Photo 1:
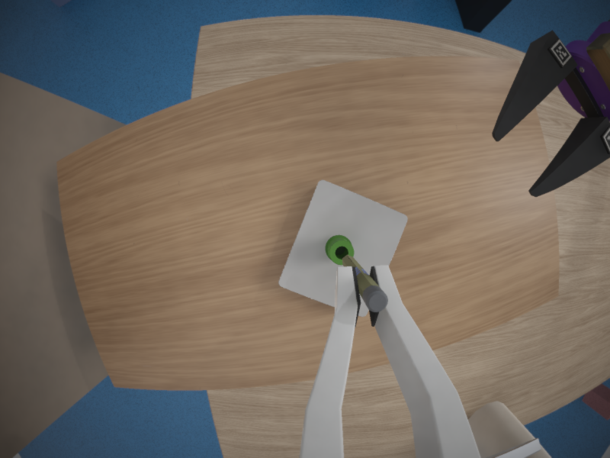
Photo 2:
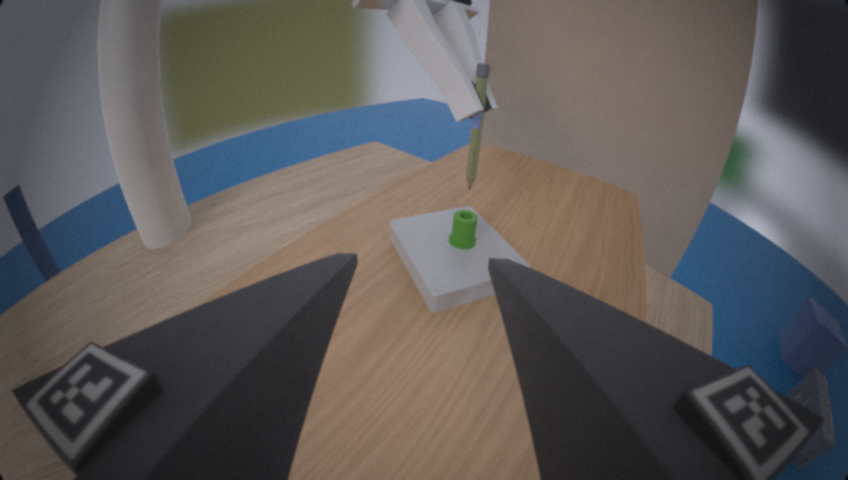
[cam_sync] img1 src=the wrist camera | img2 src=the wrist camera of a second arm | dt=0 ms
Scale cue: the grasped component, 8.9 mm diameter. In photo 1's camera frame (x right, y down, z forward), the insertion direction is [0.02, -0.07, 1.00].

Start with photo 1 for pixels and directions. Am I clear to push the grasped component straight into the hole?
Yes. It's lined up and straight, so guide it straight in.
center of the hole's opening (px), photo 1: [341, 252]
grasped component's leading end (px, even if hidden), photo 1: [345, 258]
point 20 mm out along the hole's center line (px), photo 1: [344, 256]
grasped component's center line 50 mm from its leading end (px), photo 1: [357, 273]
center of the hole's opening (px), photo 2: [465, 215]
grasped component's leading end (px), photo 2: [469, 189]
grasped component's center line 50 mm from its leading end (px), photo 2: [476, 129]
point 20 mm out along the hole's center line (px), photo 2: [468, 194]
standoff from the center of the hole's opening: 24.6 mm
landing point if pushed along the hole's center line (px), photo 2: [465, 215]
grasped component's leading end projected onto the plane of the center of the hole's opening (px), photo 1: [342, 252]
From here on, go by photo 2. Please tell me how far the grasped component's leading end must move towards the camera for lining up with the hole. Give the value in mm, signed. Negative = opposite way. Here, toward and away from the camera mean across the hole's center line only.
-0.1
